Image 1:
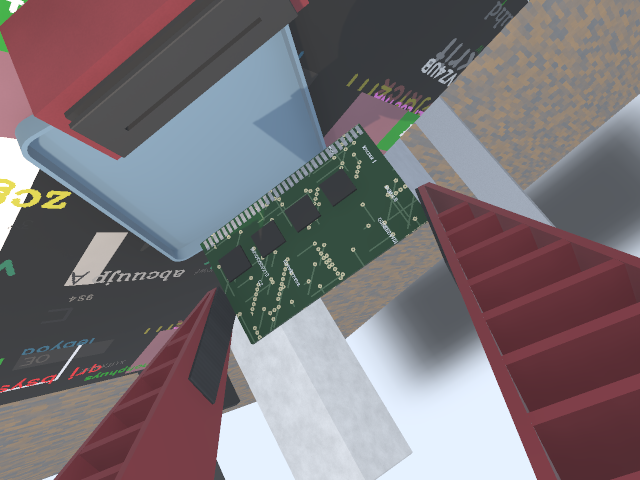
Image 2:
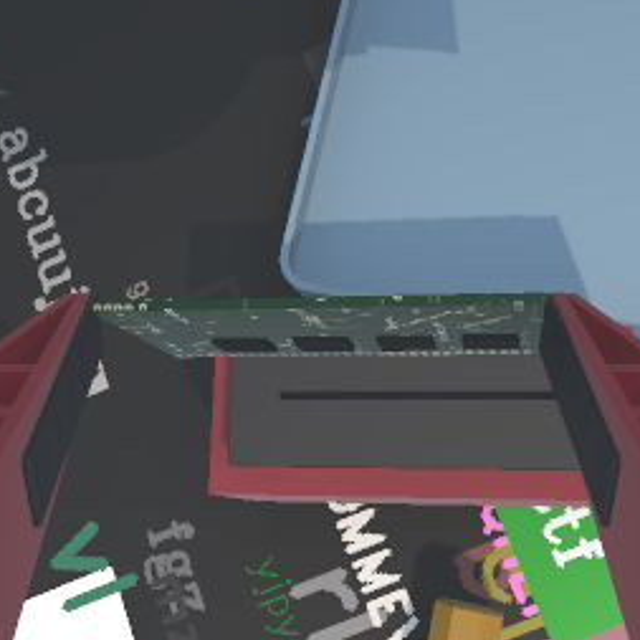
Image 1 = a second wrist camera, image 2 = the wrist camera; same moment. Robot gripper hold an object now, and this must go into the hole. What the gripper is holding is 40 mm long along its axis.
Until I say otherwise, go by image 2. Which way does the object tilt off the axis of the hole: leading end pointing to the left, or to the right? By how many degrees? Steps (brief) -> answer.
Leading end at [351, 351]
30 mm back along its center line: [320, 317]
If it were straight, that would be at [320, 317]
The difference has a component of 0.0 px to the right
At about 6.33 px/mm, that's 0.0 / 6.33 = 0.0 mm
Its tail end leans asin(0.0 / 30) = 0° that way
Answer: 0 degrees
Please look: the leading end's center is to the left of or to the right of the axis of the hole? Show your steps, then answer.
Leading end at [351, 351], hole at [415, 395]
Gap along the axis ≈ 62.4 mm
Pushed straight in, it lands at [391, 397]
Its miss has a component of 23.8 px to the left
Scale that way ≈ 4.09 px/mm
Offset = 23.8 / 4.09 = 5.8 mm
Answer: left
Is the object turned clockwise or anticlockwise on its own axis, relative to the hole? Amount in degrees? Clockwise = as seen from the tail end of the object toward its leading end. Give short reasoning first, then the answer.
Across its leading end, its midline runs from [183, 353] to [530, 349]
Matched to the hole, that would run from [183, 353] to [530, 349]
So it's rolled about 0°
Answer: 0 degrees
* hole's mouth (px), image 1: [191, 75]
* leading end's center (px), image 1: [277, 185]
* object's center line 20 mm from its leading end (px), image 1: [306, 232]
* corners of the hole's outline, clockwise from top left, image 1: [125, 127], [257, 18], [260, 21], [129, 130]
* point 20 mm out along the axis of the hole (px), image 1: [213, 111]
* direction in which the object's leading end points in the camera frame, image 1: [-0.49, -0.78, 0.38]
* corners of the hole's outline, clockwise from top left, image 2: [282, 391], [555, 390], [555, 399], [282, 400]
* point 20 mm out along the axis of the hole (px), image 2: [406, 383]
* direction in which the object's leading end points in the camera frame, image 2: [0.19, 0.23, 0.95]
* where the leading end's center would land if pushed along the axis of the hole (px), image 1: [202, 65]
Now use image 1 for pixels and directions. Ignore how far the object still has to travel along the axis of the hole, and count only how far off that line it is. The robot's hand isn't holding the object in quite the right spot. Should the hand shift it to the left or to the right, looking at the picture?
It should shift it to the left.
